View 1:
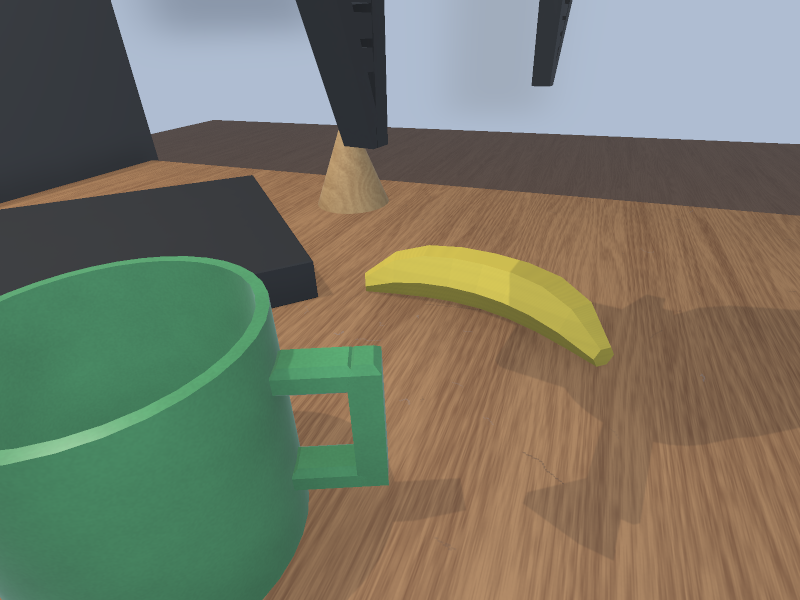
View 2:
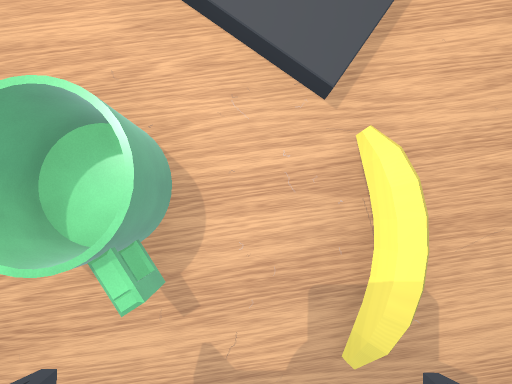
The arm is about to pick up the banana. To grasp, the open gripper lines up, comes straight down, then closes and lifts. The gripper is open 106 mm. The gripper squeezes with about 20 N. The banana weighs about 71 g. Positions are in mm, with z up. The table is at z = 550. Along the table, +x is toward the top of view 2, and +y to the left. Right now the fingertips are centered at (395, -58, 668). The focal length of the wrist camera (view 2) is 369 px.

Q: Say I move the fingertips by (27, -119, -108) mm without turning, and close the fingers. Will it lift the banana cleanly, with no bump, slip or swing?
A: Yes.

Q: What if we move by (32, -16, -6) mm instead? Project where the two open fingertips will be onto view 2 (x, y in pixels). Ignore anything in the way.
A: (120, 264) and (462, 270)

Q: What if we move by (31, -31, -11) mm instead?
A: (174, 265) and (498, 270)

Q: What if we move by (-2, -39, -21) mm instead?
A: (202, 354) and (503, 357)
